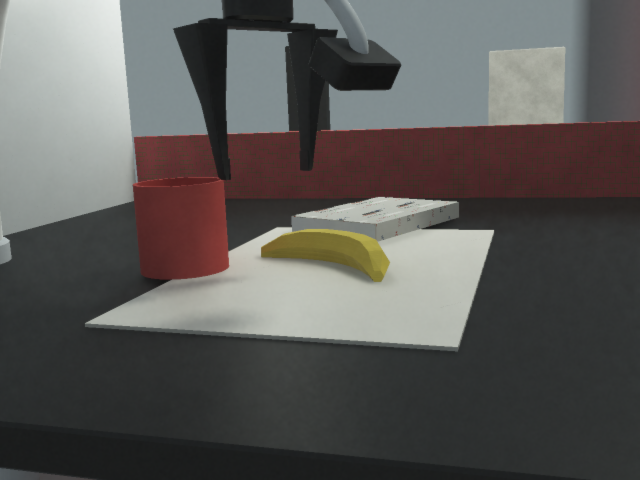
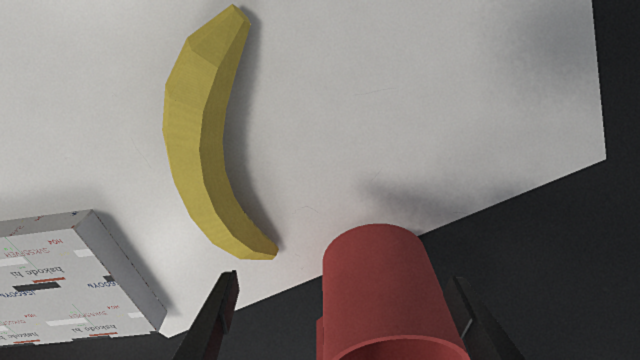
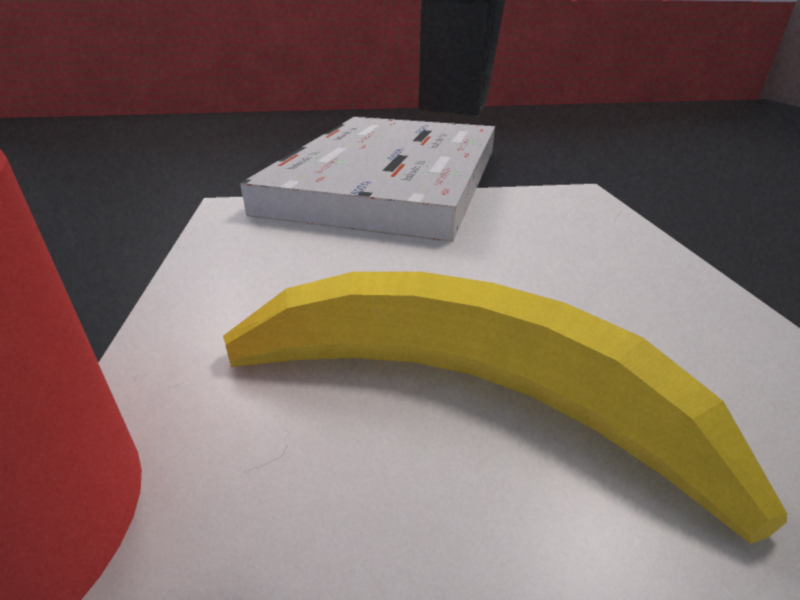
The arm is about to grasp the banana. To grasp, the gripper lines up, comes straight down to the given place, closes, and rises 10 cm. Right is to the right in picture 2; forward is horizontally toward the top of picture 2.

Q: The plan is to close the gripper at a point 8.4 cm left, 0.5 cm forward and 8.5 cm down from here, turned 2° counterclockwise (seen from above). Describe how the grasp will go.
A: It's held firmly, and lifts cleanly.
